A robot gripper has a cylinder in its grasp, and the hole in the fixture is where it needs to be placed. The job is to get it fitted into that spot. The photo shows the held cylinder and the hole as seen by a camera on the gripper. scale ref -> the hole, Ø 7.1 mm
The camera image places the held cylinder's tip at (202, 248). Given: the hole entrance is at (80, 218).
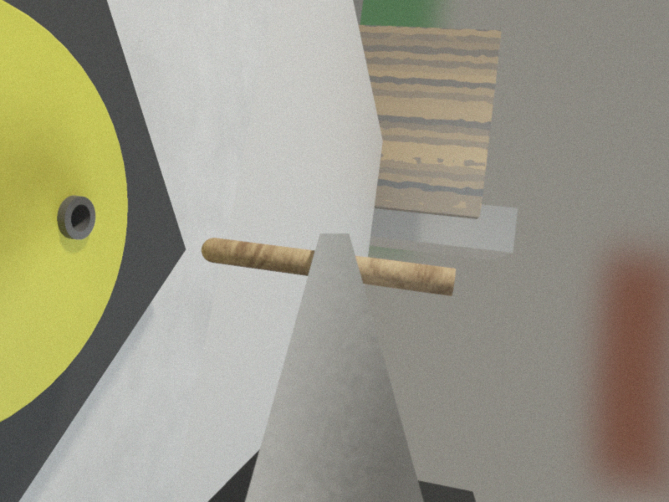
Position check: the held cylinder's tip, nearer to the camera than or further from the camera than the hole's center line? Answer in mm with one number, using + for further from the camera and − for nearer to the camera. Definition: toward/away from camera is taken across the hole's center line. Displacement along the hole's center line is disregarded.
+11
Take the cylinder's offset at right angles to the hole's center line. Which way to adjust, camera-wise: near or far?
Near.
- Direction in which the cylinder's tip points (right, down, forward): [-0.97, -0.12, 0.19]
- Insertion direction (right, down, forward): [-0.98, -0.12, 0.17]
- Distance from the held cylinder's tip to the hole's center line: 12 mm
